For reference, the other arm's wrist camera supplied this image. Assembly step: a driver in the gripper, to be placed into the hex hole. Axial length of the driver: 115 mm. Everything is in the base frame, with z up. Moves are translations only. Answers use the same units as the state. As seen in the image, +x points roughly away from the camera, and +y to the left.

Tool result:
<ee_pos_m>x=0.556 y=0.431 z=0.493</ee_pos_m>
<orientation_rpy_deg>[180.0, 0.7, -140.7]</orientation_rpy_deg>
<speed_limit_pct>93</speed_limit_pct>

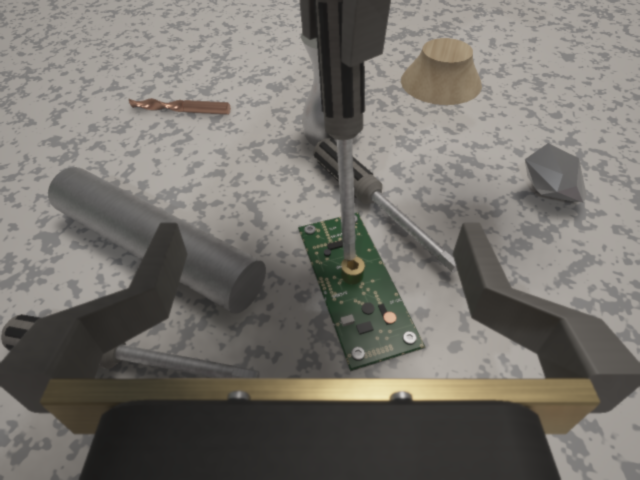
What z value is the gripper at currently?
0.493

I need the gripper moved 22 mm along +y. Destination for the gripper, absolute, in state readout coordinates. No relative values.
x=0.556 y=0.453 z=0.493

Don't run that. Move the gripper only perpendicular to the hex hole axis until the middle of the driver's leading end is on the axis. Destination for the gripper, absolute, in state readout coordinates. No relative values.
x=0.552 y=0.429 z=0.493
